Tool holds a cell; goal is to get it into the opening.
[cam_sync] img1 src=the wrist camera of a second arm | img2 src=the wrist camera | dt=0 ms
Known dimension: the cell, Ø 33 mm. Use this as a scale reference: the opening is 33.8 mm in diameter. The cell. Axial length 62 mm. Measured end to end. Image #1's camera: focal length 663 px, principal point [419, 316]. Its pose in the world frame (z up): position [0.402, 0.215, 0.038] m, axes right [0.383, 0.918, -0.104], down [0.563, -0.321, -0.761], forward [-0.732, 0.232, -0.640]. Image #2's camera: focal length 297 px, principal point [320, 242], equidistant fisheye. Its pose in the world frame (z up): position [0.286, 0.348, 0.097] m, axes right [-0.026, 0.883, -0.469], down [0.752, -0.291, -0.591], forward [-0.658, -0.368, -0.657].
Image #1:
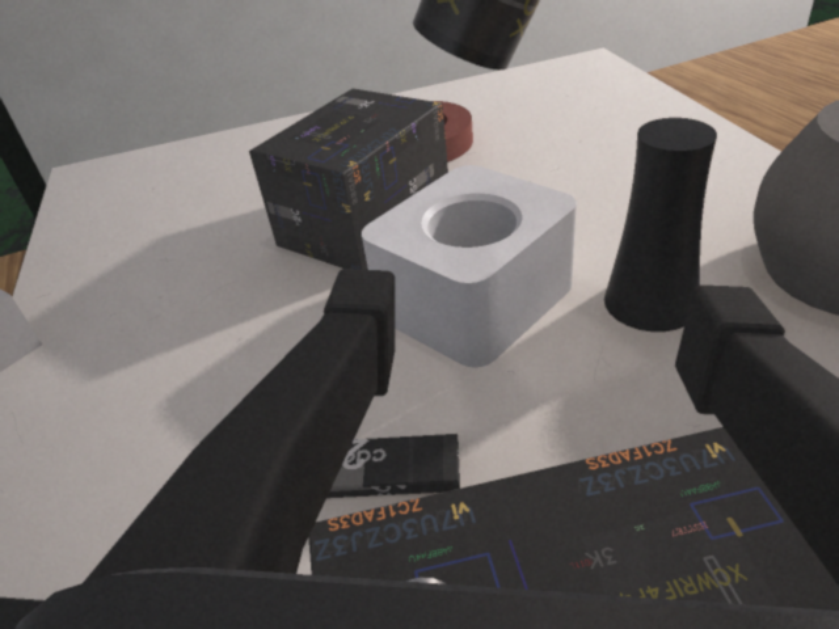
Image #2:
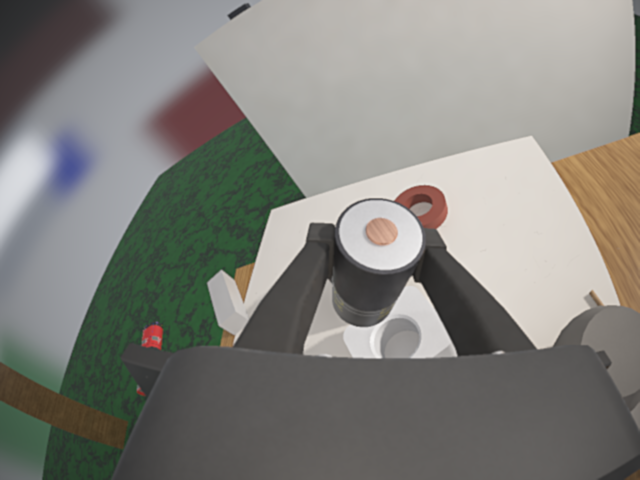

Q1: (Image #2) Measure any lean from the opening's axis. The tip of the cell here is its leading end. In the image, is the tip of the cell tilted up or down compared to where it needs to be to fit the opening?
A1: up
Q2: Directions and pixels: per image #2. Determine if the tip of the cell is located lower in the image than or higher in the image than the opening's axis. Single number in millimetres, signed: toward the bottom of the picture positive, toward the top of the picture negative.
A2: 0
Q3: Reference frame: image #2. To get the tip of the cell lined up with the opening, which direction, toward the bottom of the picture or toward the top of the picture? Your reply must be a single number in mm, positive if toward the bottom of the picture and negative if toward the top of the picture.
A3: 0
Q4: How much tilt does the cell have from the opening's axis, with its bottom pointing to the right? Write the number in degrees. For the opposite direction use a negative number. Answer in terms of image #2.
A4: -27
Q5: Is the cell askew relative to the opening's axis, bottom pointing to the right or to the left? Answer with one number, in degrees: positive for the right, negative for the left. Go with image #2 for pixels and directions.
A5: -27
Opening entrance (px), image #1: [471, 218]
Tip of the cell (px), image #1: [460, 45]
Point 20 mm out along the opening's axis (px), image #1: [468, 170]
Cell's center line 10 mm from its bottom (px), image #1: [474, 13]
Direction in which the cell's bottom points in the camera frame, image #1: [-0.38, 0.73, 0.56]
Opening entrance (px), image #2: [395, 338]
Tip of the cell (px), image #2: [362, 298]
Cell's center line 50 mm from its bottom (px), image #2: [377, 248]
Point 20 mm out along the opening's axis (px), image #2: [387, 328]
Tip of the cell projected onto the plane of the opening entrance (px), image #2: [395, 338]
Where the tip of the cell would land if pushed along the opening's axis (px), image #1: [471, 218]
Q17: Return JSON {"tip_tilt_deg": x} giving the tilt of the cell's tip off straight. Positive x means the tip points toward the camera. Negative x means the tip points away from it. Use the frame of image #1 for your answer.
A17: {"tip_tilt_deg": 3}
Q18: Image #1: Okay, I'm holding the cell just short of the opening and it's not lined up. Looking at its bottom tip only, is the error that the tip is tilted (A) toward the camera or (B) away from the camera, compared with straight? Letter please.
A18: A
